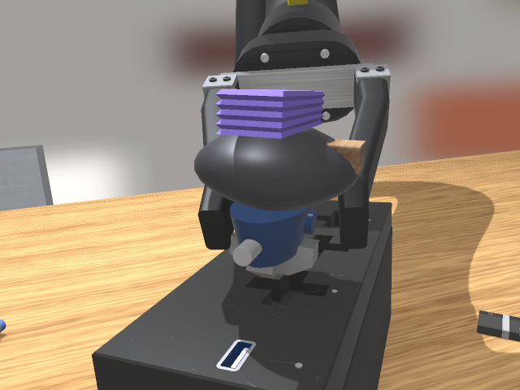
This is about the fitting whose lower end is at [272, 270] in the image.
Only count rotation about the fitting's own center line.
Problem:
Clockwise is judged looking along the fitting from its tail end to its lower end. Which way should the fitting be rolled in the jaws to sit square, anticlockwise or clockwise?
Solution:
anticlockwise
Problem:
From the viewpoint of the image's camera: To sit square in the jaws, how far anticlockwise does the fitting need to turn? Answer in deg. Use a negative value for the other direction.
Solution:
11
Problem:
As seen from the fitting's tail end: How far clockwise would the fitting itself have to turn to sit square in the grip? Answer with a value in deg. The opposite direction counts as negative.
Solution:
-11
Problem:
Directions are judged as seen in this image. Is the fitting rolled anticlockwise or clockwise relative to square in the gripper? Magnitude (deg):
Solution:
11° clockwise
